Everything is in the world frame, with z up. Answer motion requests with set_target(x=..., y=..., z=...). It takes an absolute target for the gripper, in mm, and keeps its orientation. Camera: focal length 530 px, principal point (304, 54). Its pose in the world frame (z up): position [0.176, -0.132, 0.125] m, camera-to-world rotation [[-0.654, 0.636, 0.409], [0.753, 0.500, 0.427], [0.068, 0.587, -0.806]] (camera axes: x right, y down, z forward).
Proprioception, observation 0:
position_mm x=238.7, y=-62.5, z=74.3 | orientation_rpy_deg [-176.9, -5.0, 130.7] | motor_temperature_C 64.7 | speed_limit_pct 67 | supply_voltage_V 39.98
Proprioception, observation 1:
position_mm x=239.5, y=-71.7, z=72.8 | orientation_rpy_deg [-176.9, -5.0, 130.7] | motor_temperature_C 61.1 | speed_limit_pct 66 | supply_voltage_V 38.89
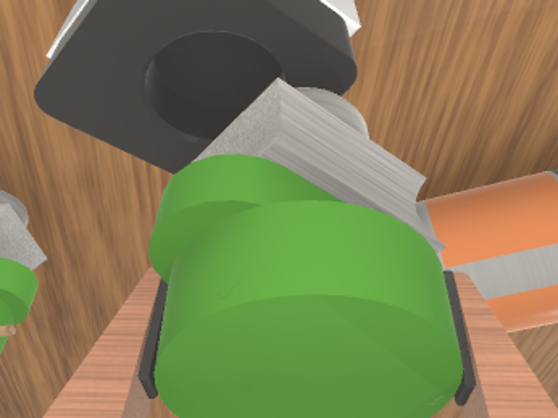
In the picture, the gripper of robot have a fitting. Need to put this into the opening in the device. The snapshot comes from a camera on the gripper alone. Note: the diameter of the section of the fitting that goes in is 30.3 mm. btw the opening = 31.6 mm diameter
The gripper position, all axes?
x=239.5, y=-71.7, z=72.8
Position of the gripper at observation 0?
x=238.7, y=-62.5, z=74.3
